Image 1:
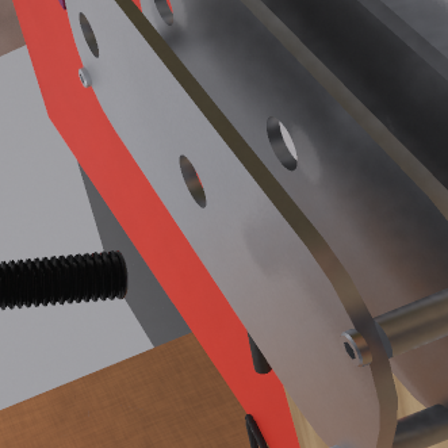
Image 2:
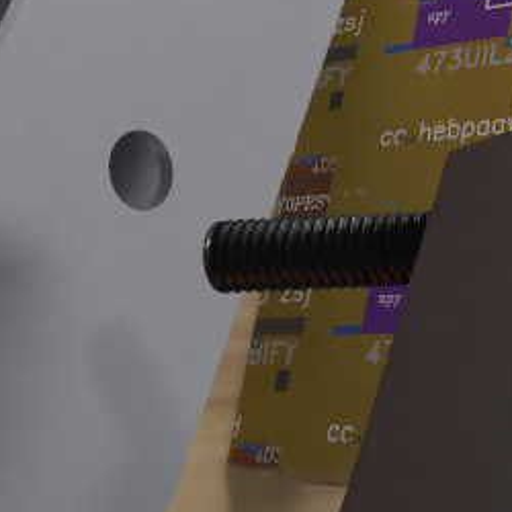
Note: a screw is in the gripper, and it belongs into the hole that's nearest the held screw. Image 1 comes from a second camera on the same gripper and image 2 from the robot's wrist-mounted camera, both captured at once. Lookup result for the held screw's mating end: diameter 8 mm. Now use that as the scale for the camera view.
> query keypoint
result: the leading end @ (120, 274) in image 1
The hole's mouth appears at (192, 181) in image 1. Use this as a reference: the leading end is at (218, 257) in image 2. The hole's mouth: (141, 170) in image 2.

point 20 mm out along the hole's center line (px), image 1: (78, 230)
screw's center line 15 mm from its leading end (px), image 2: (350, 251)

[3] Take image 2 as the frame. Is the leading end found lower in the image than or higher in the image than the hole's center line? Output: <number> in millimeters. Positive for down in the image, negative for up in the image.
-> 10.4

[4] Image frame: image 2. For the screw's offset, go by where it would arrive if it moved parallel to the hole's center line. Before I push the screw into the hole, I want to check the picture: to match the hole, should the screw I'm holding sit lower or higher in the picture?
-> higher

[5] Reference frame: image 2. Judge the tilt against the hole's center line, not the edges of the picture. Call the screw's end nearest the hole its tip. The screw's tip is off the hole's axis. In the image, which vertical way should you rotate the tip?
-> Down

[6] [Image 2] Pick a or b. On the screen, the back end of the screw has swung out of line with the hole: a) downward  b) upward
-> a
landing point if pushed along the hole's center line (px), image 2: (108, 263)

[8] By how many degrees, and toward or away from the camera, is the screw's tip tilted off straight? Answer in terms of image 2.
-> 19 degrees, toward the camera.

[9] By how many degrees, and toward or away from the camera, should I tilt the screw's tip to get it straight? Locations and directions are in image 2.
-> 19 degrees, away from the camera.
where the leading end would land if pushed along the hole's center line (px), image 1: (228, 229)
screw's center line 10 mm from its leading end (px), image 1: (57, 280)
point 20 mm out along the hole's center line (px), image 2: (266, 157)

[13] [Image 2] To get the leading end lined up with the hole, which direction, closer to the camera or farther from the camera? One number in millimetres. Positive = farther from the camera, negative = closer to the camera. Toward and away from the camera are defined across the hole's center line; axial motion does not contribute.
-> 6.0

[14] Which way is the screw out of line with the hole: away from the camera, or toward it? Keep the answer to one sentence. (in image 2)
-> It is out of line toward the camera.
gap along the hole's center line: 17.6 mm
